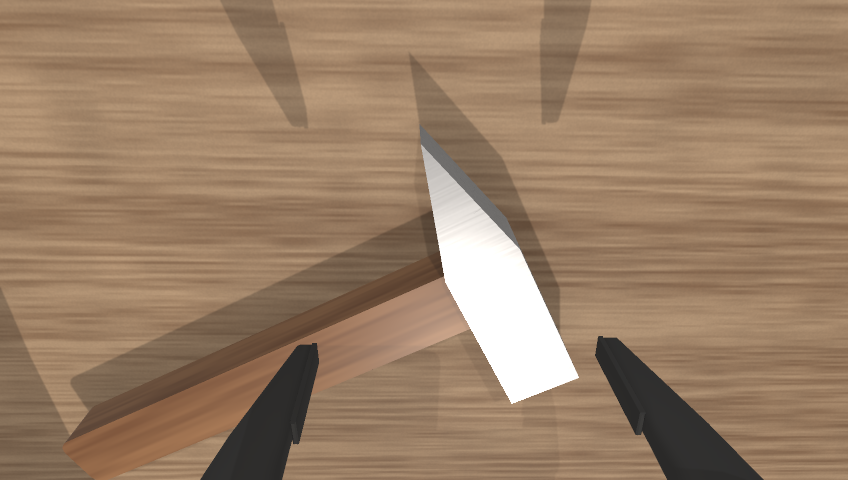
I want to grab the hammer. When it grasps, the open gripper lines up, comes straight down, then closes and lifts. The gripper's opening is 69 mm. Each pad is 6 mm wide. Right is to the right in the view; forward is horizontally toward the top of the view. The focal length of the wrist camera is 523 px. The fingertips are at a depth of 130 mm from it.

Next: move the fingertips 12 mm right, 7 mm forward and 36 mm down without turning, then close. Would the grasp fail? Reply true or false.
false

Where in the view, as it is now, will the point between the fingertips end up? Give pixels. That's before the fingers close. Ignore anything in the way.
(487, 257)

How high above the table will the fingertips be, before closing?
18 mm

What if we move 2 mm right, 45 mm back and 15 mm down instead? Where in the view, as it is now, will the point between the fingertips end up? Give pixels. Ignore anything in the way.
(455, 437)

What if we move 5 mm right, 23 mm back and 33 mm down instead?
(464, 344)
